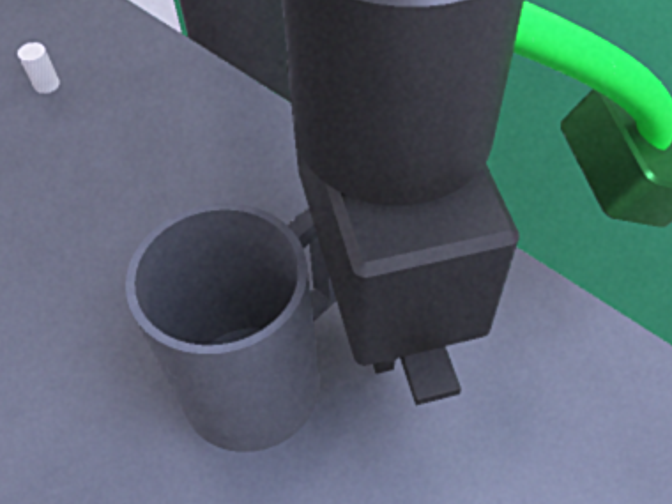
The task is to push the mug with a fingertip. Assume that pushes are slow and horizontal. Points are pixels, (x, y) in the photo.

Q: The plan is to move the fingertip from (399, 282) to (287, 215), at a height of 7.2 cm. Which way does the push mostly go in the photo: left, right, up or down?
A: left

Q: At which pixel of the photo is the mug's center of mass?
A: (248, 334)

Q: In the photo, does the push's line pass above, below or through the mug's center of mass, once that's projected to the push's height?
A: Above it

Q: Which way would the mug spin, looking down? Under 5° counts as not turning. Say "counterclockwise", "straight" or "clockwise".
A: counterclockwise
